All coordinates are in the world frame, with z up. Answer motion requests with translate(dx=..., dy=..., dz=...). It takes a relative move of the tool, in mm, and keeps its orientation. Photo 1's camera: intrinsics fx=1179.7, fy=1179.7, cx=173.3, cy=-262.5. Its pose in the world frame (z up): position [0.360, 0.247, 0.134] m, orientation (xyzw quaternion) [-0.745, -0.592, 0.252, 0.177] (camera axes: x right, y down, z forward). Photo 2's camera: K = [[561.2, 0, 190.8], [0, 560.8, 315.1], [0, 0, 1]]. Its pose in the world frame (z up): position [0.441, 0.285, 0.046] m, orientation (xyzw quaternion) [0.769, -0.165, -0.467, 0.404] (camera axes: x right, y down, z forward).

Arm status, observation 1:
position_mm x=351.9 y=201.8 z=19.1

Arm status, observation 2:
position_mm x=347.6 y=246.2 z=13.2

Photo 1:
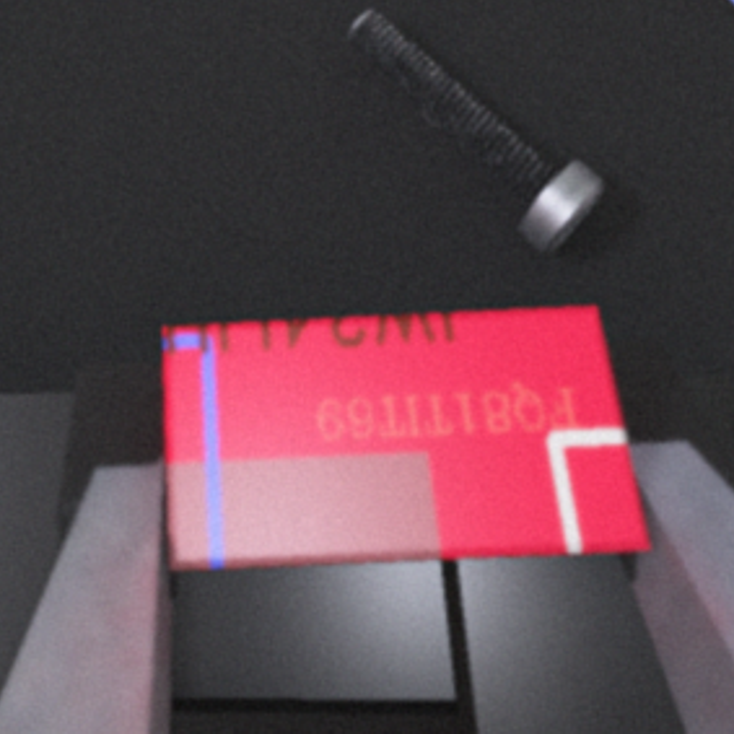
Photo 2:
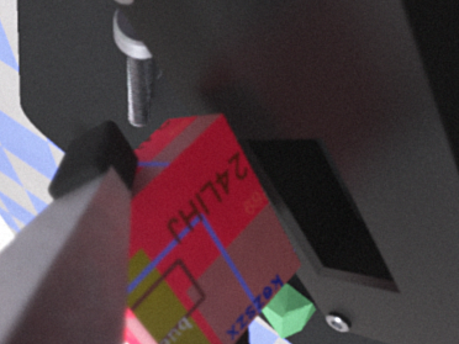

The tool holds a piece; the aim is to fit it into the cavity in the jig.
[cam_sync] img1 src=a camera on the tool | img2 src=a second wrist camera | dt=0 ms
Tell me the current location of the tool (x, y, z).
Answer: x=347.6 y=246.2 z=13.2

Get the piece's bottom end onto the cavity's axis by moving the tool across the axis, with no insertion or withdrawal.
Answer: translate(dx=8.2, dy=-13.2, dz=0.0)

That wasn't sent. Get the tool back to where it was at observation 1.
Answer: translate(dx=4.3, dy=-44.4, dz=5.9)
